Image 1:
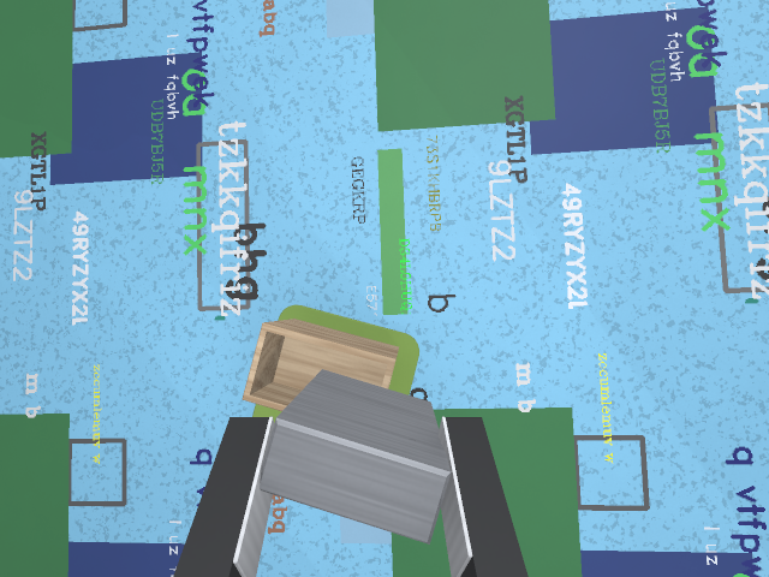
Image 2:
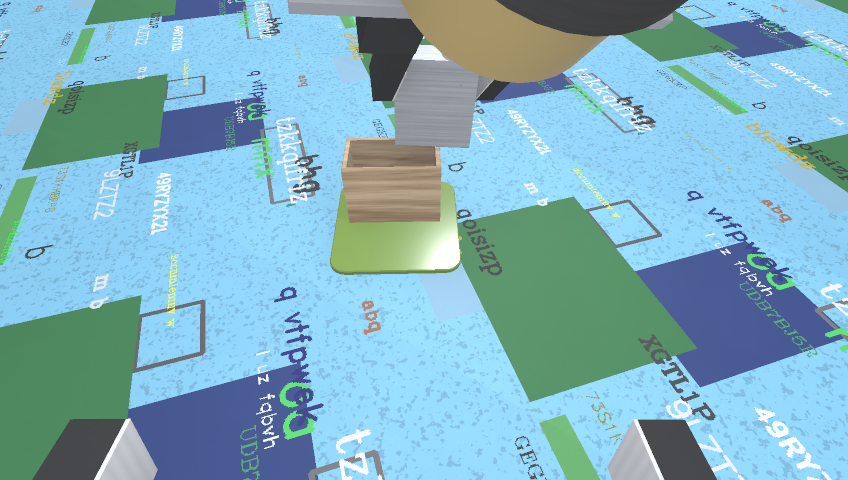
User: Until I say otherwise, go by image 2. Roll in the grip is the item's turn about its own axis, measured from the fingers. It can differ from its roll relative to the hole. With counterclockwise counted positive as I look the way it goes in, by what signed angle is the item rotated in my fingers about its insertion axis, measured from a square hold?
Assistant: -15°
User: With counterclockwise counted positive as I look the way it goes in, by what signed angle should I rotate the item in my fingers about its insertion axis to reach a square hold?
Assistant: 15°
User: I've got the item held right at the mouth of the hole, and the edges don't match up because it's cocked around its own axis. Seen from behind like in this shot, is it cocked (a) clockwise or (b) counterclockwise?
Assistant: a
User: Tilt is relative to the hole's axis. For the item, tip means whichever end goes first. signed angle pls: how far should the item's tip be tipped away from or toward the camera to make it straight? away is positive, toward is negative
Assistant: -2°
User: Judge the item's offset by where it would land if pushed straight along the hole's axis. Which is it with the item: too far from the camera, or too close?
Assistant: Too close to the camera, 1 mm.
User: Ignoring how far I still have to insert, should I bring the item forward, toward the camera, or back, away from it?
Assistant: I should bring it back.
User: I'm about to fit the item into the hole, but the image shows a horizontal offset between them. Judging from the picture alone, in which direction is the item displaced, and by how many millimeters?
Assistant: Right, 19 mm.
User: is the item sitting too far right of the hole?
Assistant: yes
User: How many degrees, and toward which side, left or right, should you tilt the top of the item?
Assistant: 3 degrees, left
